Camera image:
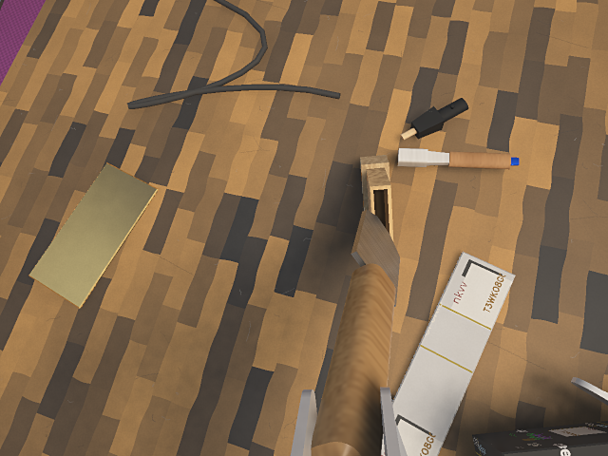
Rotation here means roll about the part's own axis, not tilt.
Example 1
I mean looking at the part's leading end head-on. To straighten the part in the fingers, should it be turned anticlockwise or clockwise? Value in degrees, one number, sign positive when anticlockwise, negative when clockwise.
29
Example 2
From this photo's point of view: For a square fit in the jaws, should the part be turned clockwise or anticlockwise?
clockwise
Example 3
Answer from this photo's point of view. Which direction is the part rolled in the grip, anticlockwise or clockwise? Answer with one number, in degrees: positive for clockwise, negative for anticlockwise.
-29
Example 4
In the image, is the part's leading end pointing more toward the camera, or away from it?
away
